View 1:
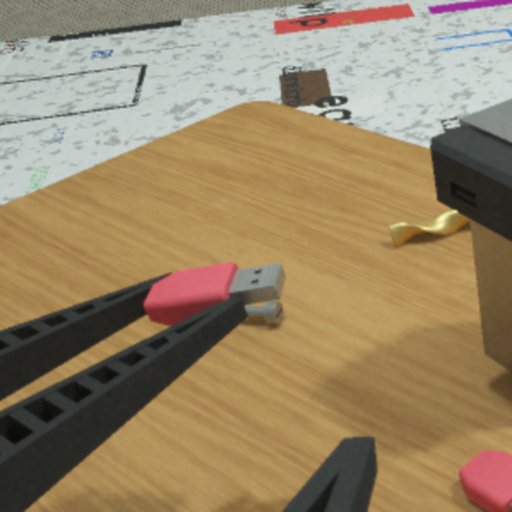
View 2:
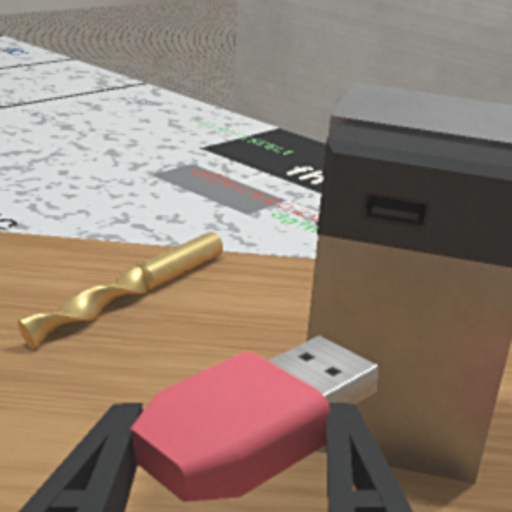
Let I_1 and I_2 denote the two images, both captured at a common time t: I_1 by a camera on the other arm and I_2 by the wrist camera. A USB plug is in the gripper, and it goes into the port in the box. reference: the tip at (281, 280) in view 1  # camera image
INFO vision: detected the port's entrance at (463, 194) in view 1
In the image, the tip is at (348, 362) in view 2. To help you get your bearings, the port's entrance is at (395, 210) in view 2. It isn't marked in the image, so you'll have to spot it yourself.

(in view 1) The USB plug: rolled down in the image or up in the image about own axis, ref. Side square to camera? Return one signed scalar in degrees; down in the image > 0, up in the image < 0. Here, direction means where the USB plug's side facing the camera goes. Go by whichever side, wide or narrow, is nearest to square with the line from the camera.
+26
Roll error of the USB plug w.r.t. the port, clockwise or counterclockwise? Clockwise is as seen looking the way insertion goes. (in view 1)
counterclockwise
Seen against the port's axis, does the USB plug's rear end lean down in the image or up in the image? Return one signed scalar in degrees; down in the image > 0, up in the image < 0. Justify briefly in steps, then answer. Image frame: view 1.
Tip at (281, 280)
30 mm back along its center line: (165, 300)
If it were straight, that would be at (169, 330)
The difference has a component of 29.9 px up in the image
At about 4.16 px/mm, that's 29.9 / 4.16 = 7.2 mm
Its rear end leans asin(7.2 / 30) = 14° that way, so its tip points down in the image
Answer: -14
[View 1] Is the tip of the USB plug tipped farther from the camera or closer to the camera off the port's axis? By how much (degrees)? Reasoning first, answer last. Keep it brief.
If it were straight, the USB plug would be seen about 72° from end-on
It's seen about 104° from end-on
Its rear end leans 104 - 72 = 32° farther from the camera, so its tip points closer to the camera
Answer: closer, 32 deg
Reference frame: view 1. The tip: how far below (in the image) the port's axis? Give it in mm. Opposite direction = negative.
+1.0
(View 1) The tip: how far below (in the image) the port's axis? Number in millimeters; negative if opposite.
+1.0
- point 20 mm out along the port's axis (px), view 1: (407, 219)
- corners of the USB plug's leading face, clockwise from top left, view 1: (281, 262), (286, 277), (280, 299), (275, 284)
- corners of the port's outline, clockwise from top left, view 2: (367, 194), (426, 204), (422, 226), (364, 216)
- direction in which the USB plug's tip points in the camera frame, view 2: [0.72, -0.36, 0.59]
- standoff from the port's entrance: 60.0 mm
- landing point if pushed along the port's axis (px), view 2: (394, 215)
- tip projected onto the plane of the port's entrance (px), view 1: (464, 198)
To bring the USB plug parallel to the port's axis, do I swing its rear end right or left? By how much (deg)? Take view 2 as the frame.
right, 33 deg
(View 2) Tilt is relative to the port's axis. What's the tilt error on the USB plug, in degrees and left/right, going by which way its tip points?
33° right
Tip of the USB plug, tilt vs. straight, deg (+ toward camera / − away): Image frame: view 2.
11°
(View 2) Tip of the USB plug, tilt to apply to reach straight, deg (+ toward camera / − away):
-11°
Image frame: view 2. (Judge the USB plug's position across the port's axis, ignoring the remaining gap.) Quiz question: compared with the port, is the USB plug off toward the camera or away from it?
Away from it
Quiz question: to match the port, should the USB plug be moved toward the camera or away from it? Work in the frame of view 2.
Toward it
